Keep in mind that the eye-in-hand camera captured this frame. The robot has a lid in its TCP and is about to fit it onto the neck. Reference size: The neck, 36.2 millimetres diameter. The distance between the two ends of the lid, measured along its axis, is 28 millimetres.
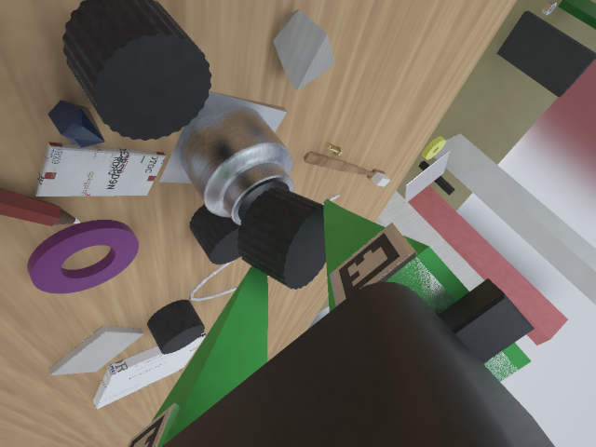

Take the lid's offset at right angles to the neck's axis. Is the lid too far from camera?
Yes
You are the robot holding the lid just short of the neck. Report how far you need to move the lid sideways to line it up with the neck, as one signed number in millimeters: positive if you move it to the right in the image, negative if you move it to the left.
+5.5 mm
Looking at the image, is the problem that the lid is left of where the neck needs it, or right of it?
It's left of it.
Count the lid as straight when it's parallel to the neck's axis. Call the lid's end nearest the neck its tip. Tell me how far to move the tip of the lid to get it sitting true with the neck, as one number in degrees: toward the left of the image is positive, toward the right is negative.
-24°
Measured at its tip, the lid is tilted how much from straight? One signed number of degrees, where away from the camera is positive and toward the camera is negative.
+9°
